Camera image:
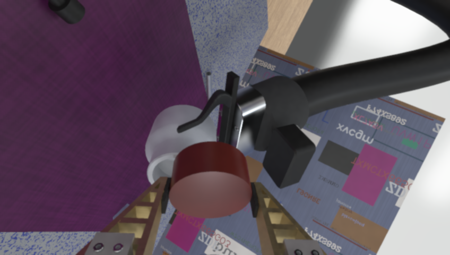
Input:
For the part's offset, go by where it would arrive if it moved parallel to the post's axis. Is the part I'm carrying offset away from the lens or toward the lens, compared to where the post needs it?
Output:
It's offset toward the lens.
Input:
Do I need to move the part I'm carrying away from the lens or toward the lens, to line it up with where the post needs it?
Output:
I need to move it away from the lens.
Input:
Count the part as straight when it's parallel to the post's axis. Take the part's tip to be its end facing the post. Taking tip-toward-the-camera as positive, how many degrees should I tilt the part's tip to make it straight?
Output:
-7.3 degrees
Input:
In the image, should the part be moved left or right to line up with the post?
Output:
Left
